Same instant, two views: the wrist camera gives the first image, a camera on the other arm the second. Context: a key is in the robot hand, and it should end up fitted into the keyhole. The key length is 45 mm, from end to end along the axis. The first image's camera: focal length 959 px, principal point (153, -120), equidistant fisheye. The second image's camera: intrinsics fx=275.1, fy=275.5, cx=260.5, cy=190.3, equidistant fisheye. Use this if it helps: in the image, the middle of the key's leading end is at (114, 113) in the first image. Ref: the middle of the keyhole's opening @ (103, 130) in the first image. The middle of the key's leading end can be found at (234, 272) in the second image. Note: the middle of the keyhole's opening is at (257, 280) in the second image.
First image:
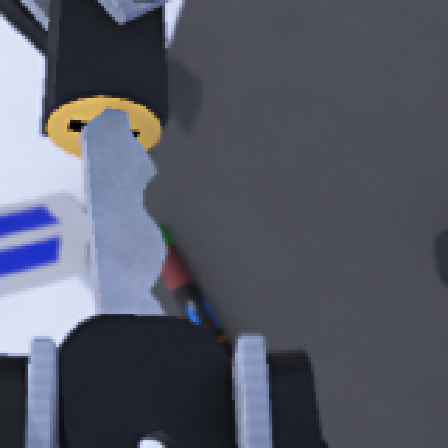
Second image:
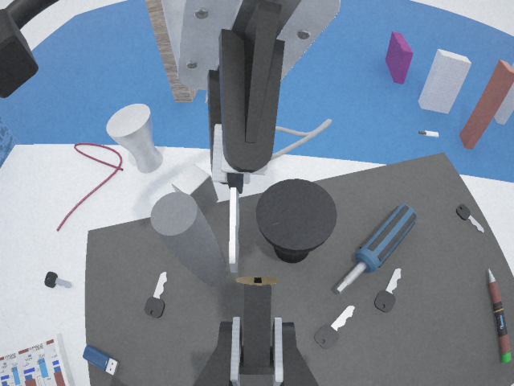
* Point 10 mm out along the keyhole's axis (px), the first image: (102, 198)
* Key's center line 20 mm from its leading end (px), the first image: (131, 265)
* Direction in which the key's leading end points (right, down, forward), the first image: [-0.11, -0.66, 0.74]
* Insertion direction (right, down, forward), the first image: [-0.02, -0.65, 0.76]
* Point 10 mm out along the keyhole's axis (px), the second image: (258, 249)
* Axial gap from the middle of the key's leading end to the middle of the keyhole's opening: 2.6 mm
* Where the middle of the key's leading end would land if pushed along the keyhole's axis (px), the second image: (234, 280)
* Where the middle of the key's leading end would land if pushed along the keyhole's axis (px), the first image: (114, 95)

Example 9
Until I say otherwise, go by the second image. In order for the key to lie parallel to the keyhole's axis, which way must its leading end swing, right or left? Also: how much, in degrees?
0 deg

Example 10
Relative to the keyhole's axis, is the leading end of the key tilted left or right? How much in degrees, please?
0 deg

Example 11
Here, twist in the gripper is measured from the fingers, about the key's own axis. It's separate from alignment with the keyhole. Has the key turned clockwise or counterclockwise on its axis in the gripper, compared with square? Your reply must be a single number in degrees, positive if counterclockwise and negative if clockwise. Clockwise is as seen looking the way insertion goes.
-22

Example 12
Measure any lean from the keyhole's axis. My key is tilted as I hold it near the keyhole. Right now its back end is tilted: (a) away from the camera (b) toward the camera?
a

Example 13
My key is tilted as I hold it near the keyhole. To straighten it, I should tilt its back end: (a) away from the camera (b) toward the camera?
b

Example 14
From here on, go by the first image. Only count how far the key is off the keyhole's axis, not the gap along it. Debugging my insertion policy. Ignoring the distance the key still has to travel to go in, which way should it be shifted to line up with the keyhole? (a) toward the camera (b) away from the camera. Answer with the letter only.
b
